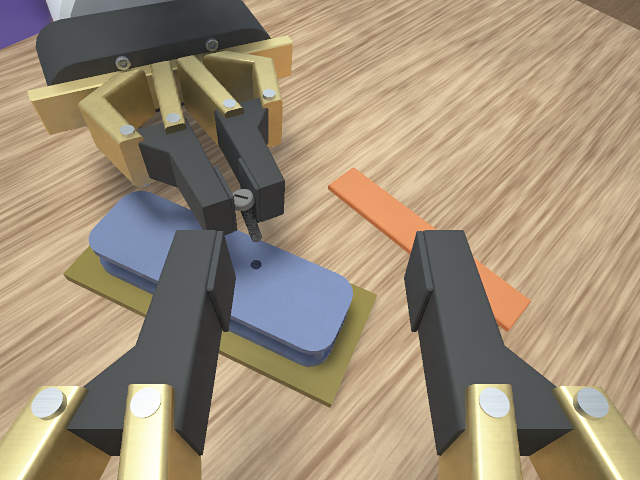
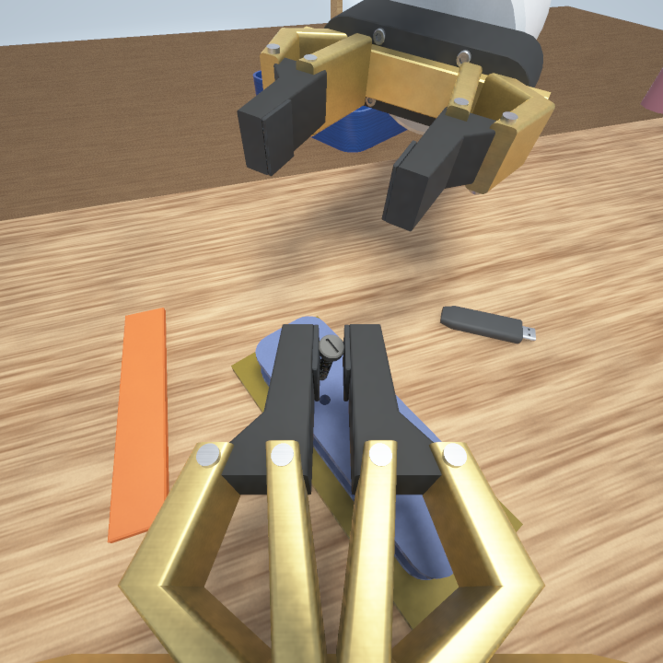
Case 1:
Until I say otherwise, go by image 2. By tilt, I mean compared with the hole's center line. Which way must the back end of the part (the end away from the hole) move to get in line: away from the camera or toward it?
Away from the camera
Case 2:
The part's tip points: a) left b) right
a
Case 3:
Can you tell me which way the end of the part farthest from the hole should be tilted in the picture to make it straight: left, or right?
Left
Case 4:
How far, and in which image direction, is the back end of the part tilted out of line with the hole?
9° to the right
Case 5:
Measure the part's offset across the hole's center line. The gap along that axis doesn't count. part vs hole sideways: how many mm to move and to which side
0.8 mm, right
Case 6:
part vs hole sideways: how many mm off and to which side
0.8 mm, left
